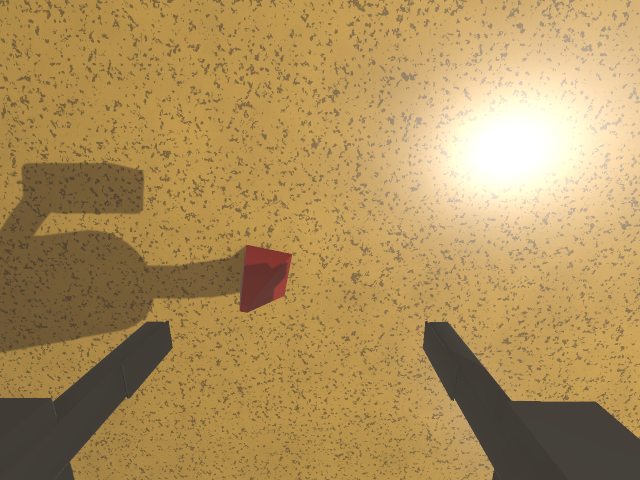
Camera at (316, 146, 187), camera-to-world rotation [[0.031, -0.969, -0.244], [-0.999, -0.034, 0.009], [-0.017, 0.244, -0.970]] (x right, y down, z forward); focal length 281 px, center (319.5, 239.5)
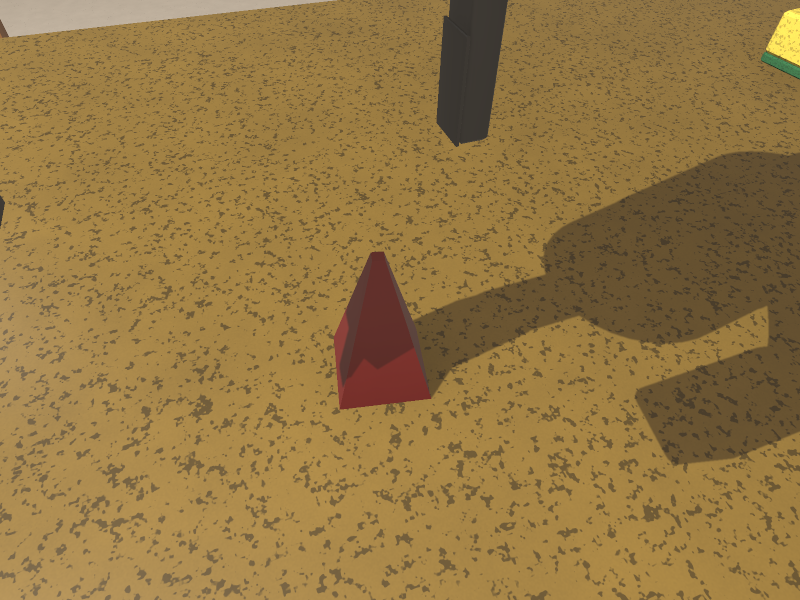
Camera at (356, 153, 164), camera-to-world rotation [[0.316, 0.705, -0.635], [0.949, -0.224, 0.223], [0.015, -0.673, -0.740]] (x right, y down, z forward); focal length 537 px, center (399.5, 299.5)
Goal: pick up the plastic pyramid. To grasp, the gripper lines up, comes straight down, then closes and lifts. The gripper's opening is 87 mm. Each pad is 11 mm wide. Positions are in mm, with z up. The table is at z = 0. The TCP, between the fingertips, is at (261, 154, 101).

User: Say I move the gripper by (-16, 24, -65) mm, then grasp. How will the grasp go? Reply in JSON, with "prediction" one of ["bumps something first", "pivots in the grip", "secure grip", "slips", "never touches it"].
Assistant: {"prediction": "secure grip"}
